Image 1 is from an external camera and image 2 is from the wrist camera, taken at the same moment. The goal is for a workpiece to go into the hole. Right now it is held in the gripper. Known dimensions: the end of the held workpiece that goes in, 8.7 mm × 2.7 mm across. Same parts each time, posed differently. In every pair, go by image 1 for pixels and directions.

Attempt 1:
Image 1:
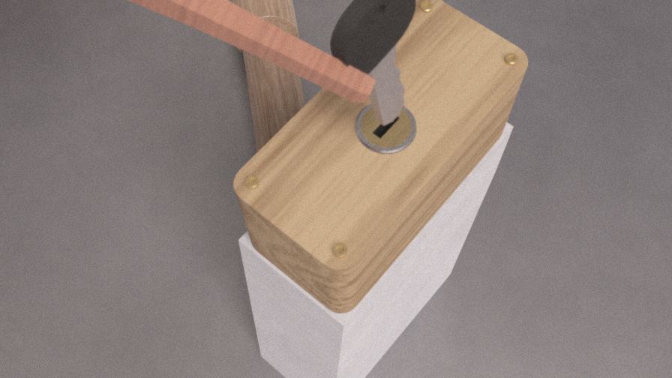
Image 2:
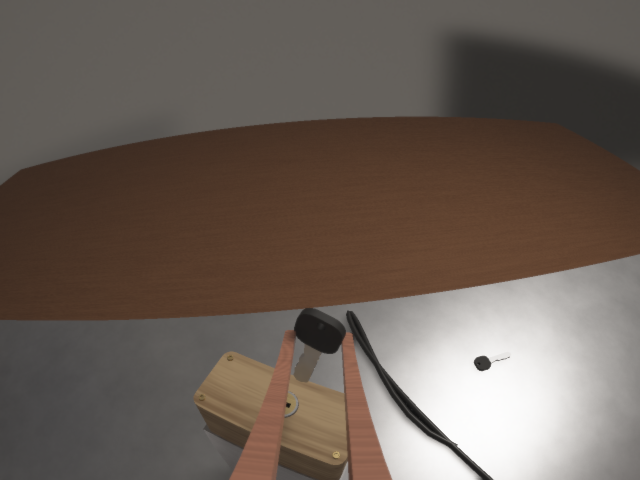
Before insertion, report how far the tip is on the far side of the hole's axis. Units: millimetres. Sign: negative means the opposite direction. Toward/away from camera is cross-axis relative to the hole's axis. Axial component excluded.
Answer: -10
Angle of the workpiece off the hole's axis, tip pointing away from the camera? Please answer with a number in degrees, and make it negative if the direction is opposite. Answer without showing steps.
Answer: 10
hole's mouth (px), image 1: (386,125)
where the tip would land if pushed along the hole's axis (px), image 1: (387,156)

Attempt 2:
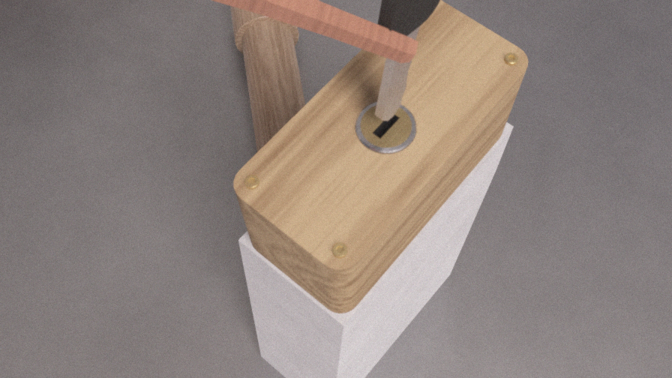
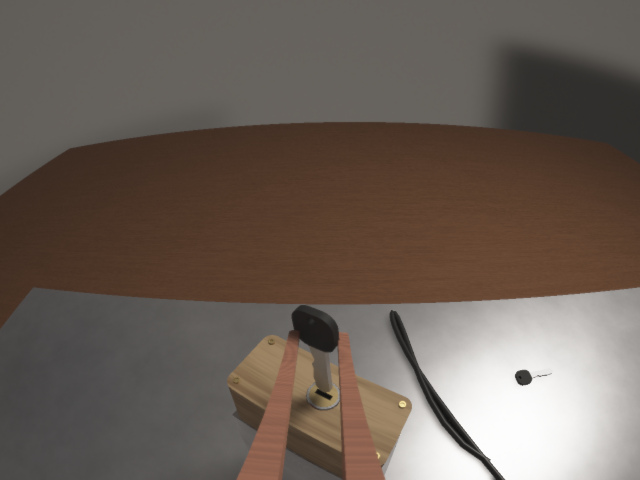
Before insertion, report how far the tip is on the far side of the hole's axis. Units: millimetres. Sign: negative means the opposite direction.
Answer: 0
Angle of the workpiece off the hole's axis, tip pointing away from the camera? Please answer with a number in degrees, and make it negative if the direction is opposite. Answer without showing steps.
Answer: -7
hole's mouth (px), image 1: (386,125)
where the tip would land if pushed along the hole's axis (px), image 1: (386,125)

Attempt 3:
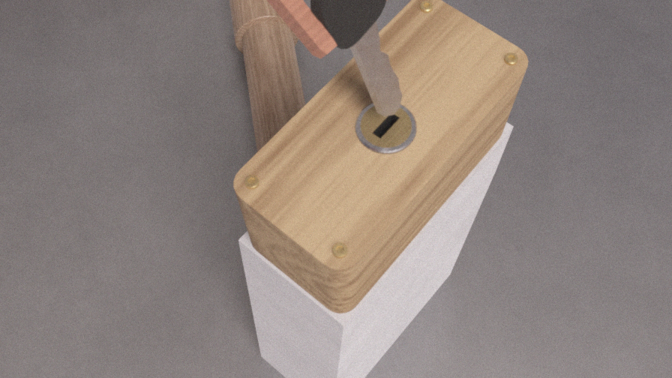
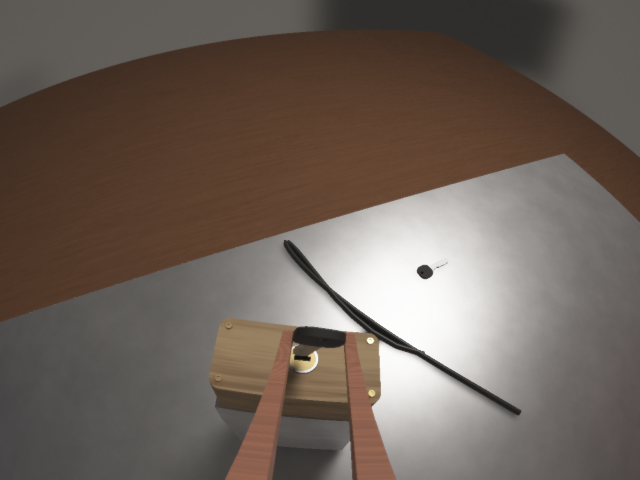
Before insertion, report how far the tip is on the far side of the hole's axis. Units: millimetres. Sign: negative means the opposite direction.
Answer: 2
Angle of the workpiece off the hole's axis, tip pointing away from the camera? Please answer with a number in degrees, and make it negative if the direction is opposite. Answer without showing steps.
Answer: -2
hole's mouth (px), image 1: (386,125)
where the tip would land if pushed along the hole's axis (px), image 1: (391,120)

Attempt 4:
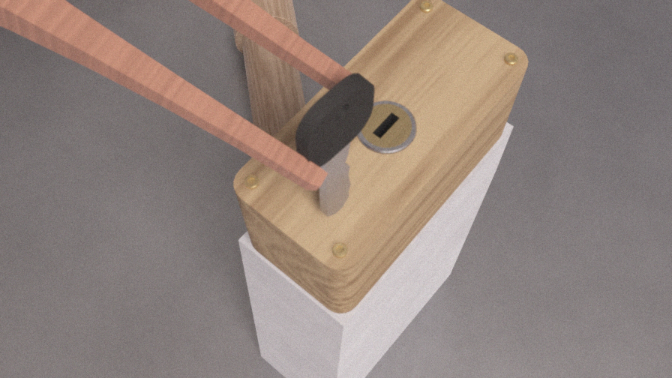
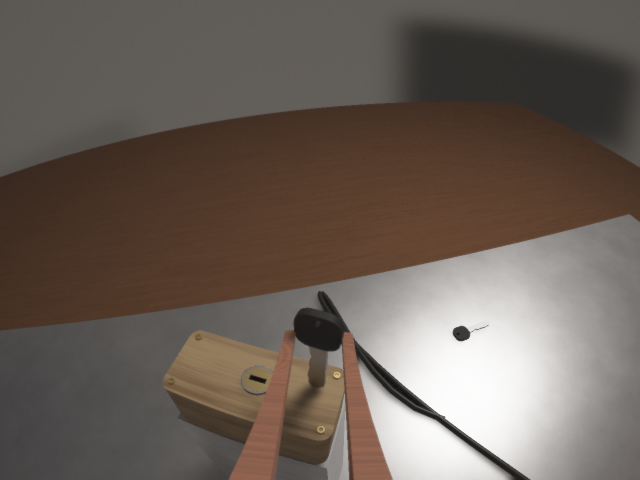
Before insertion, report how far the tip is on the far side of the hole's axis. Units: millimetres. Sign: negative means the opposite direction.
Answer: -27
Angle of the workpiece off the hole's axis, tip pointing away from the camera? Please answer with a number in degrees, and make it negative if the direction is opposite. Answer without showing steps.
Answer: 0
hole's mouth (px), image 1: (386,125)
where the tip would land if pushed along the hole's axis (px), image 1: (335,207)

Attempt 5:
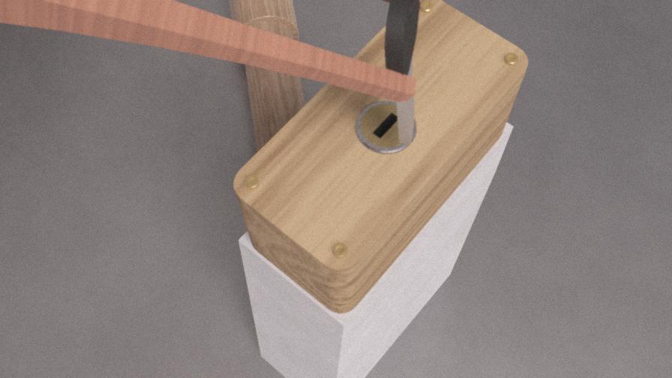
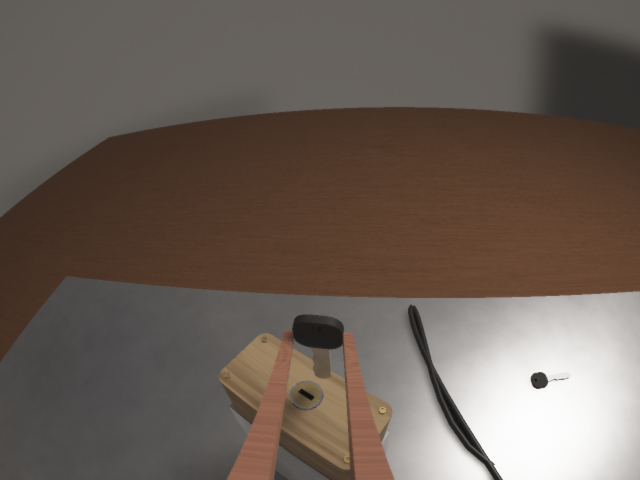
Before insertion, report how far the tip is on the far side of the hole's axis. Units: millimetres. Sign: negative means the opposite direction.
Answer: -8
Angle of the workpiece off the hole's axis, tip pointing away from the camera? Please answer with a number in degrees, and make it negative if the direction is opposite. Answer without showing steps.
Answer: 0
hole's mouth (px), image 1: (386,125)
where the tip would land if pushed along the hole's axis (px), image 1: (404,153)
